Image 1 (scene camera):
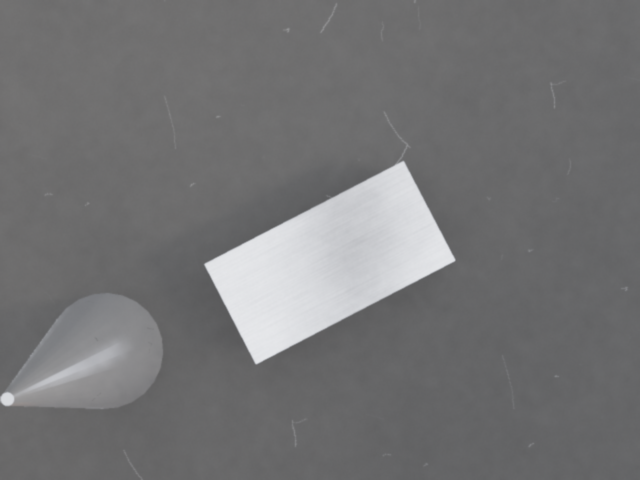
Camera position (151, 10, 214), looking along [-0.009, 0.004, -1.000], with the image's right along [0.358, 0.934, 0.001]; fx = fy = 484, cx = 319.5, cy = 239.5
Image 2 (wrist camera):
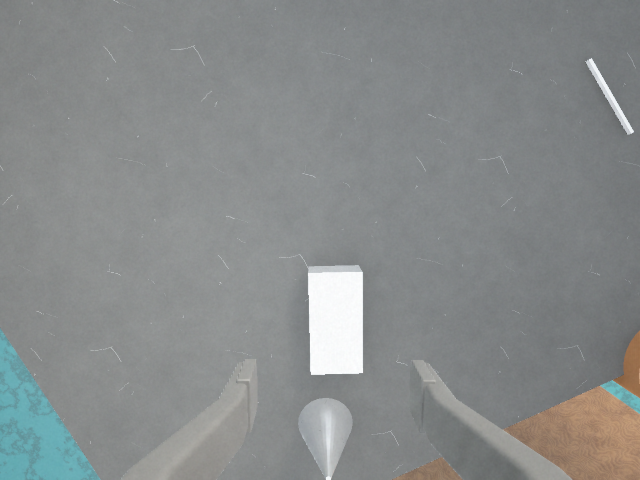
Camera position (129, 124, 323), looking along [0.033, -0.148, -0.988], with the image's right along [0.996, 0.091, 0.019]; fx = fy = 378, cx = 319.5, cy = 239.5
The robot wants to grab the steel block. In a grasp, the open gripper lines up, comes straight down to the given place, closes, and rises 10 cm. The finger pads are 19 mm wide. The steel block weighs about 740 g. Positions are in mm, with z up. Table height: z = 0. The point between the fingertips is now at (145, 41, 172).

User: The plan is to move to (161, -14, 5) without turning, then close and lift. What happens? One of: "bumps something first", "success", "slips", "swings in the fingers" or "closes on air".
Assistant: success

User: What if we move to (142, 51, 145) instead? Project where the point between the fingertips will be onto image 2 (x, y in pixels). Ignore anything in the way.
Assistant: (326, 335)

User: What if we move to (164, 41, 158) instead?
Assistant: (371, 370)
